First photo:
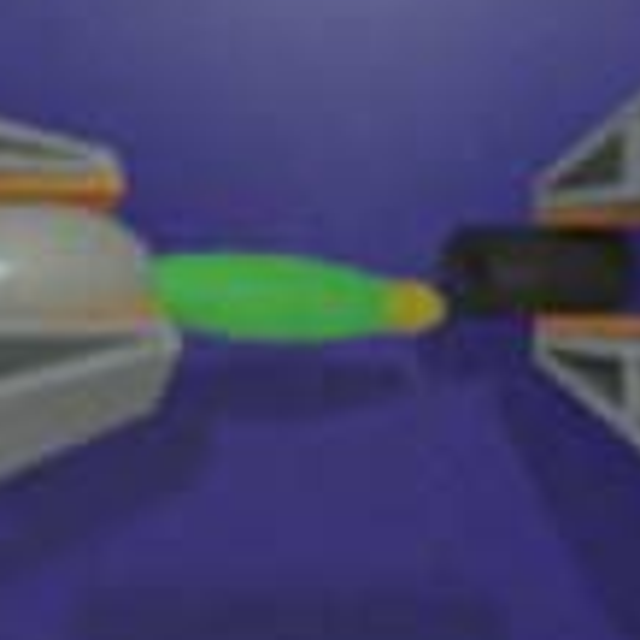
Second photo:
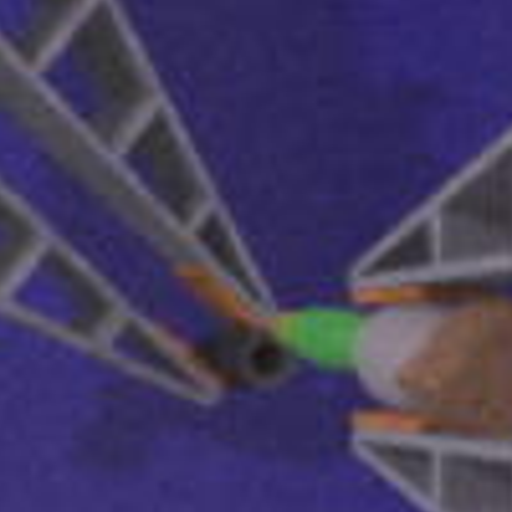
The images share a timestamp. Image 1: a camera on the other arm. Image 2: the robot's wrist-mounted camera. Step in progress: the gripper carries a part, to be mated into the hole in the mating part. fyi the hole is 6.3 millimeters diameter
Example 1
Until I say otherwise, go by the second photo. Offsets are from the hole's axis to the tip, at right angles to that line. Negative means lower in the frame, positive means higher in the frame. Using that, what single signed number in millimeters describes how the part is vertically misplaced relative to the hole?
+5.4 mm
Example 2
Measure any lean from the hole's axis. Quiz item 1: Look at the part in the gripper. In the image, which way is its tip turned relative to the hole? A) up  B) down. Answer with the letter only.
A
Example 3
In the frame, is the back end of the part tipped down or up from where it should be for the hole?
down
